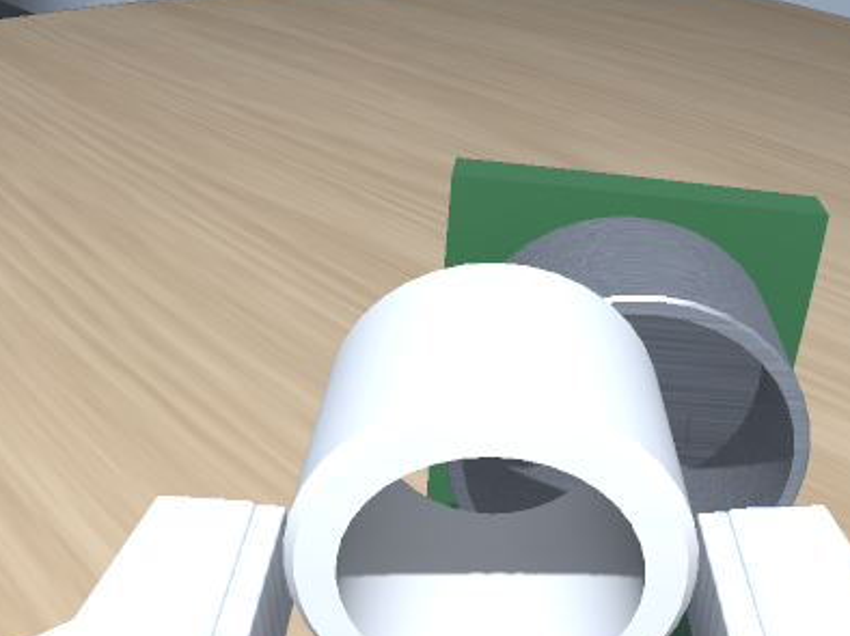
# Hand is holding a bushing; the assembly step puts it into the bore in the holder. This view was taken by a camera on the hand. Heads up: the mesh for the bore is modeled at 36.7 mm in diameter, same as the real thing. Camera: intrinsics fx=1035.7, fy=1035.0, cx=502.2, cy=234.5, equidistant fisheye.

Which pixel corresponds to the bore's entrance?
[630, 463]

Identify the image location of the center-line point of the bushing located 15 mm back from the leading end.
[491, 511]

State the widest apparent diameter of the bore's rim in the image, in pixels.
332

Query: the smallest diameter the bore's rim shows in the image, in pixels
270

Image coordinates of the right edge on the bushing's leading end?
[659, 407]

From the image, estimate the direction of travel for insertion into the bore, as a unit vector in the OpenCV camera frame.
[0.04, -0.38, 0.93]

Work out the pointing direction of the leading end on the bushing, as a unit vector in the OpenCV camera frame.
[0.00, -0.37, 0.93]

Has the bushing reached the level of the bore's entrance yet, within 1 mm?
no

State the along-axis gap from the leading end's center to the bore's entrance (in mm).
10.9

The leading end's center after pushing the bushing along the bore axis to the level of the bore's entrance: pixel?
[497, 360]

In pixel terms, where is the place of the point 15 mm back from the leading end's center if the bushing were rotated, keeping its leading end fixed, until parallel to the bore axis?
[484, 512]

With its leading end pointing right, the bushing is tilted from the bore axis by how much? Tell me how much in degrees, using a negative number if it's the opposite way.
-2.3

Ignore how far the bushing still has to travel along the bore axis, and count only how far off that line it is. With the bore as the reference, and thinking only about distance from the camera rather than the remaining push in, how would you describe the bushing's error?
Closer to the camera than the target

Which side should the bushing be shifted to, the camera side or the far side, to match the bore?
The far side, 13.4 mm.

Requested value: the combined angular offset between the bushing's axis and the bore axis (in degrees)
2.3
